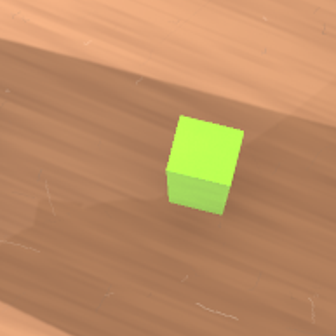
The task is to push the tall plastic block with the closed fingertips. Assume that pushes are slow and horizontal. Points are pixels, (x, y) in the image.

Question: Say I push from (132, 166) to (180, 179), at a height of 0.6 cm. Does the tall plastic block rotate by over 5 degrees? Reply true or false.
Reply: false
